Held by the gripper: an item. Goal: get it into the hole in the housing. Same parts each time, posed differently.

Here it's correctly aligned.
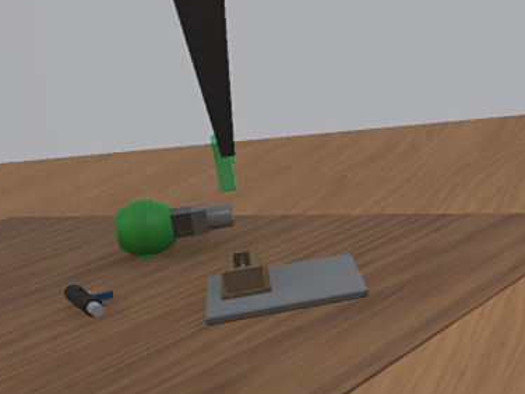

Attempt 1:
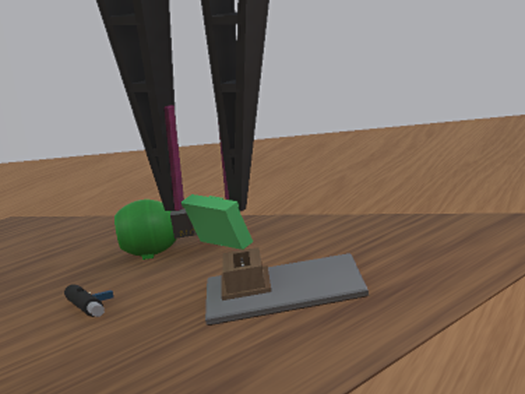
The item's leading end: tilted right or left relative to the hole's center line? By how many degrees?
12° right
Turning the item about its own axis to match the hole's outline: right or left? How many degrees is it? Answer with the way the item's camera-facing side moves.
38° left
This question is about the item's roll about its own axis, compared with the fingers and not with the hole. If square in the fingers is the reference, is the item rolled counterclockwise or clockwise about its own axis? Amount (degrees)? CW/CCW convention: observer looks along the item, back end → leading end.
25° clockwise

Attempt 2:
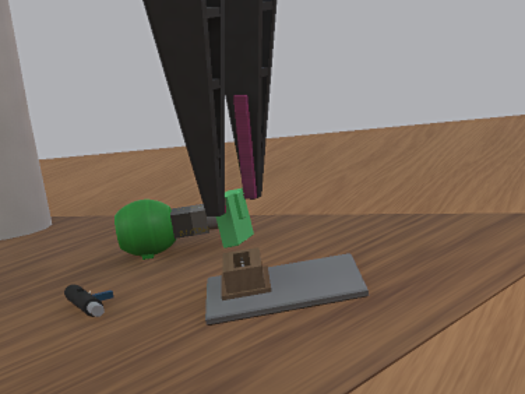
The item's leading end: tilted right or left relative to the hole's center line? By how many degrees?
3° right
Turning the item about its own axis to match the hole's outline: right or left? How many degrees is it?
13° right
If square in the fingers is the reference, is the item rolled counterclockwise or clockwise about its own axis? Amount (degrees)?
13° counterclockwise

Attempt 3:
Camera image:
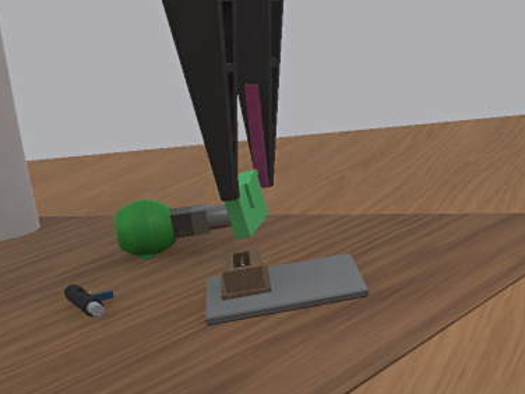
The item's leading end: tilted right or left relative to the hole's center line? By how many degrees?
7° right
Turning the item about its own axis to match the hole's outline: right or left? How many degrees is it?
19° right
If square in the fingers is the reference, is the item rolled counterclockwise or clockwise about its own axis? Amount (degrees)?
4° counterclockwise

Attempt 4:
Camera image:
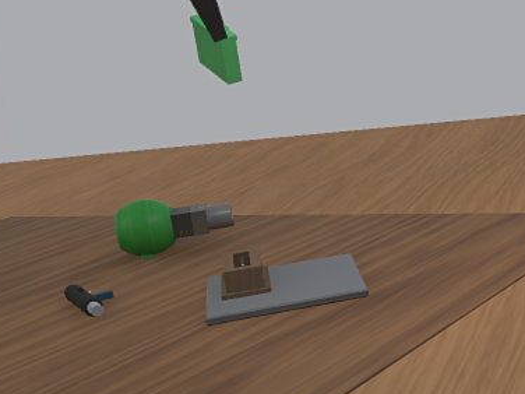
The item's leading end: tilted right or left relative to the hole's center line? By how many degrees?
0°
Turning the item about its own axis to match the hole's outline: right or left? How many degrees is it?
22° left
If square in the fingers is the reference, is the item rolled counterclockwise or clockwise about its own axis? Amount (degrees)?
22° counterclockwise
